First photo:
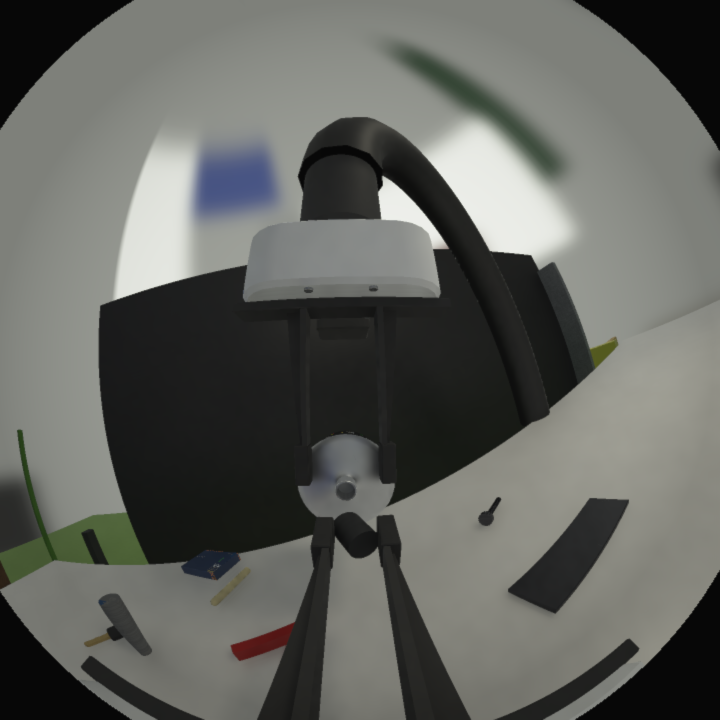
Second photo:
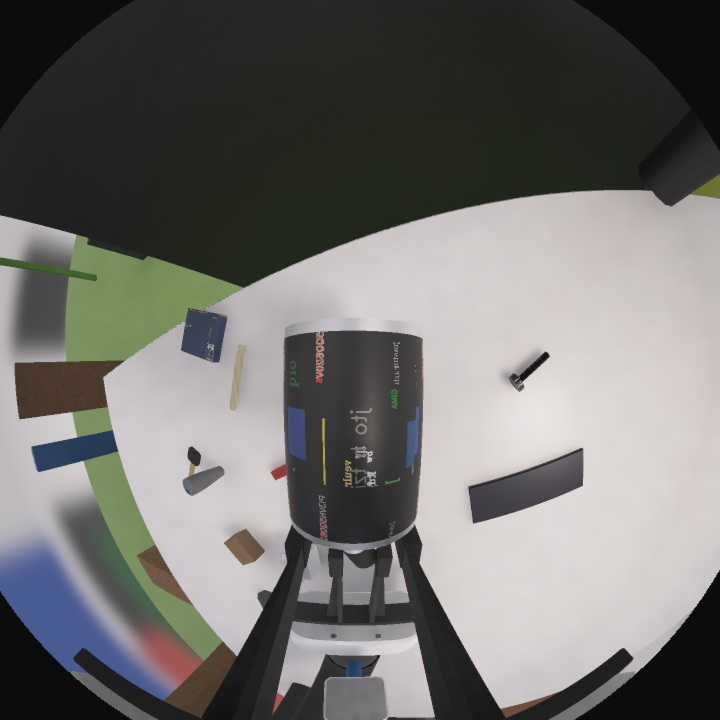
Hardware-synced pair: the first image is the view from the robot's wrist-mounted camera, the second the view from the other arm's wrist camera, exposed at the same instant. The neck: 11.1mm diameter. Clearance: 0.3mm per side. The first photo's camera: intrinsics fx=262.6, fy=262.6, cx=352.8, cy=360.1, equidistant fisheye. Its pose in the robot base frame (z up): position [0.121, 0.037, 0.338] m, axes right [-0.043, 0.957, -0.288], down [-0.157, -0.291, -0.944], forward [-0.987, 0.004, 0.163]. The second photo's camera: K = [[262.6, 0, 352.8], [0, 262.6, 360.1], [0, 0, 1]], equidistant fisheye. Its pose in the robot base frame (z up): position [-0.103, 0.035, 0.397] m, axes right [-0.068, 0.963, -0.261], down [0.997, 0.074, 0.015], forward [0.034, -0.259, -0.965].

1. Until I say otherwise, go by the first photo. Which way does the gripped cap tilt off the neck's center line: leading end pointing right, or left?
Left
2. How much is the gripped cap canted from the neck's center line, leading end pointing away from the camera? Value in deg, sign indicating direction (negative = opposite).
-12
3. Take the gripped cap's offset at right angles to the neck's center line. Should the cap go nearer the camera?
Yes
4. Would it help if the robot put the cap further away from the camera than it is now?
No
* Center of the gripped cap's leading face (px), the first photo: (345, 524)
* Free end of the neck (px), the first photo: (345, 491)
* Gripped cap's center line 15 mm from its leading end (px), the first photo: (360, 541)
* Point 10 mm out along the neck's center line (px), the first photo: (345, 496)
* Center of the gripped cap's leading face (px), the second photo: (352, 541)
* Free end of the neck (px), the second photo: (353, 547)
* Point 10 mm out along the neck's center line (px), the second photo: (353, 561)
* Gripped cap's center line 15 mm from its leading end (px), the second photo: (363, 555)
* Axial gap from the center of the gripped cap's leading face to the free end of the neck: 8.1 mm
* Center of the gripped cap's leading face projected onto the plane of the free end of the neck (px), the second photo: (352, 530)
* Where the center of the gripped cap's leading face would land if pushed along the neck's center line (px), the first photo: (345, 519)
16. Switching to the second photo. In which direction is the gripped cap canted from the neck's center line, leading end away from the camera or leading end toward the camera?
Toward
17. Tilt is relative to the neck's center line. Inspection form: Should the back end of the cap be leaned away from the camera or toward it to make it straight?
The back end should be leaned 14° toward the camera.
